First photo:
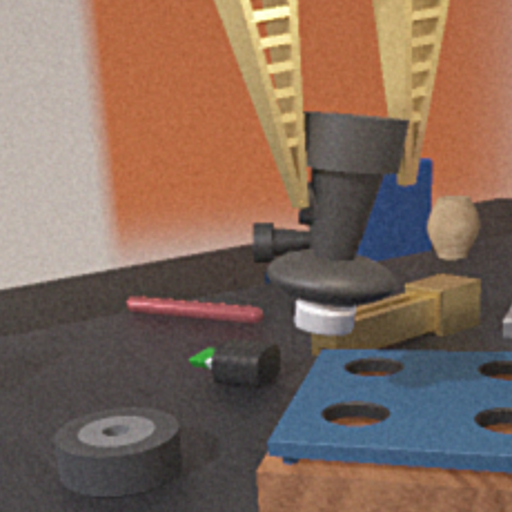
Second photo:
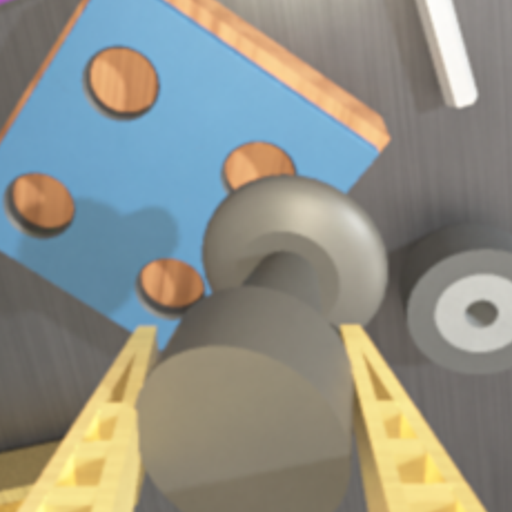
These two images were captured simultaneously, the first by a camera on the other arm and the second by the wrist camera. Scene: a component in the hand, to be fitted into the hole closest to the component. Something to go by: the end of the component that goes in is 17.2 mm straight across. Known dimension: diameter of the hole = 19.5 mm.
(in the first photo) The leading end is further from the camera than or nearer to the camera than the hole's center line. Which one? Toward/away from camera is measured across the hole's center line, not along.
Nearer
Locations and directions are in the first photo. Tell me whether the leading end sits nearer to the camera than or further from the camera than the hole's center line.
Nearer
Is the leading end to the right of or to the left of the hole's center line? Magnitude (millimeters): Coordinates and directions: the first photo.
8.8 mm left
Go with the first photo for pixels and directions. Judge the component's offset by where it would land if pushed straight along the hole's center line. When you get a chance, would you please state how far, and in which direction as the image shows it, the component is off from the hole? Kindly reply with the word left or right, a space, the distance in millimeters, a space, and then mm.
left 8.8 mm
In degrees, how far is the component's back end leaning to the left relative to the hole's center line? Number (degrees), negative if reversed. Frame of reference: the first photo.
-10
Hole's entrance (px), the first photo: (355, 413)
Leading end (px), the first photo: (323, 327)
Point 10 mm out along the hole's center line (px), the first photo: (354, 383)
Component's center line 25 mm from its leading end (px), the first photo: (335, 244)
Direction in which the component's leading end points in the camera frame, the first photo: [-0.07, 0.94, 0.34]
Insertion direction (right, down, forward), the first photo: [0.11, 0.94, 0.32]
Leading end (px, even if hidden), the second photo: (302, 228)
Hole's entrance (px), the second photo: (258, 176)
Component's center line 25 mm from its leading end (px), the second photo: (283, 290)
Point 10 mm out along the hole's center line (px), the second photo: (257, 193)
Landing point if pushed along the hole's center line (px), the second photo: (299, 168)
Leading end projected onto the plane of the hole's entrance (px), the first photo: (326, 422)
